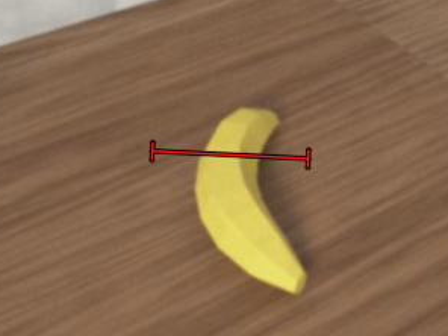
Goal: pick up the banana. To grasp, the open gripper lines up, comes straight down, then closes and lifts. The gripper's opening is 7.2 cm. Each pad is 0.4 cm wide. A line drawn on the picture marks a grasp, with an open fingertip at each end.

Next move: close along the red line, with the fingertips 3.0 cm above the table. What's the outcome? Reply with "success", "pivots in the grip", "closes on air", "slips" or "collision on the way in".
closes on air
